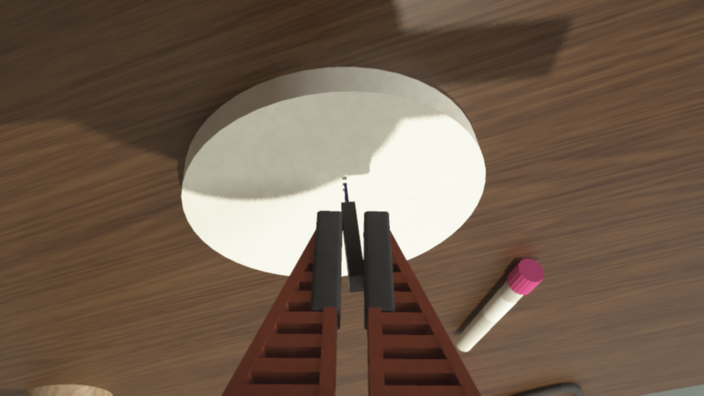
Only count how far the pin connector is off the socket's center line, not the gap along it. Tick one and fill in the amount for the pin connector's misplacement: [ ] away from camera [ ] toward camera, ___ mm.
Toward camera, 5.0 mm
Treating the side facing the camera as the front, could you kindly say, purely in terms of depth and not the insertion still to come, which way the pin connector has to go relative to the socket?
Toward the back
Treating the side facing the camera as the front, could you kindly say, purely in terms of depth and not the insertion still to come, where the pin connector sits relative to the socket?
In front of it
